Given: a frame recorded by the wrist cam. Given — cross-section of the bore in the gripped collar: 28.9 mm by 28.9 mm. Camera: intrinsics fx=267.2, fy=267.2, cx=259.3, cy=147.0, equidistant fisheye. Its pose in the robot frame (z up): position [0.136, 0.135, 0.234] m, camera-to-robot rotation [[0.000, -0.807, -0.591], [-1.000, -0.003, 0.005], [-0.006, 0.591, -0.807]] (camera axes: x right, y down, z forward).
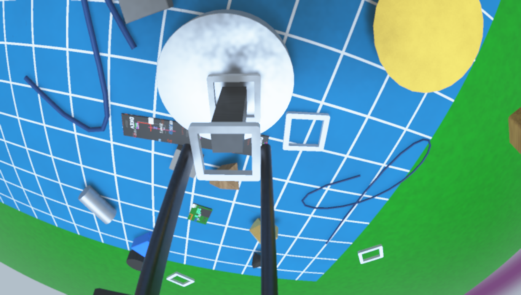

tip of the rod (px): (226, 140)
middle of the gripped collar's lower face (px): (226, 150)
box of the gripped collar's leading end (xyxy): [189, 121, 260, 176]
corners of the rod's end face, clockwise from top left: (209, 126), (241, 126), (243, 152), (212, 152)
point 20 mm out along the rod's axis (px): (222, 162)
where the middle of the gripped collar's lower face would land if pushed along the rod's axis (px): (227, 147)
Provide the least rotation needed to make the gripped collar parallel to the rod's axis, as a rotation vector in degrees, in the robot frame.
[0, 0, 0]
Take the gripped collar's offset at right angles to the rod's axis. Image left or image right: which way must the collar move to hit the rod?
Image left
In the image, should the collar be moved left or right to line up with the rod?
Left
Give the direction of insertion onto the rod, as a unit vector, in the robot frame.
[0.00, 0.00, -1.00]
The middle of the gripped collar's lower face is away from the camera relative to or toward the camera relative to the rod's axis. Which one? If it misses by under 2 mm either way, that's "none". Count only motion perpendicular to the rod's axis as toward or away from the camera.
away
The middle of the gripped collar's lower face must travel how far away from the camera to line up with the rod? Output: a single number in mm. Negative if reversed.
-5.1
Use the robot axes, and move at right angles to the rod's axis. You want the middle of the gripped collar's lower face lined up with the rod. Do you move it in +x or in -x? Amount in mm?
5.2 mm +x
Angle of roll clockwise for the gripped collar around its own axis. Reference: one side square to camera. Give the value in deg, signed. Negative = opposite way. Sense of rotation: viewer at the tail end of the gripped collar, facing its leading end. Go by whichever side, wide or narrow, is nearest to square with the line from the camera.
-13
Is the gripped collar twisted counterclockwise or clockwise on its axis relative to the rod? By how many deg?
0 deg
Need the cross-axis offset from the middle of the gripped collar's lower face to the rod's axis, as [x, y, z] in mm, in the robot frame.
[5.2, 0.0, 0.0]
